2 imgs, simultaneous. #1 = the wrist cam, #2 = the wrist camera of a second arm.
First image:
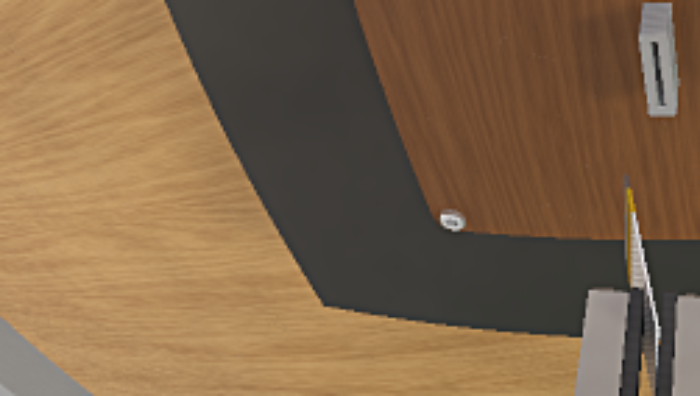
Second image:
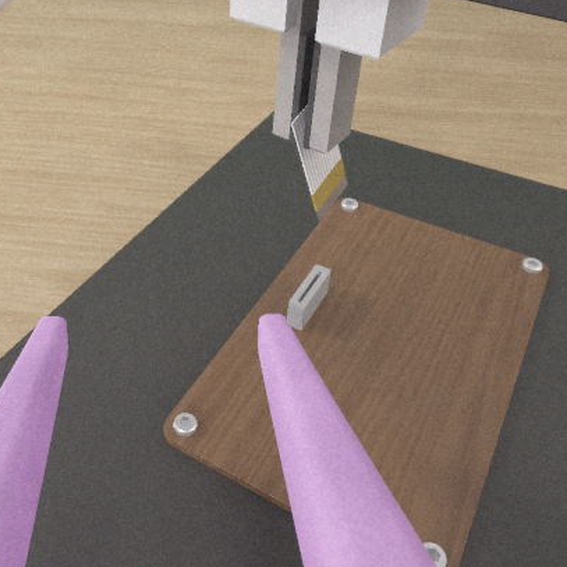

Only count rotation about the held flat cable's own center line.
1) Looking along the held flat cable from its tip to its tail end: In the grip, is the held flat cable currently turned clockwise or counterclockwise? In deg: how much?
1° clockwise
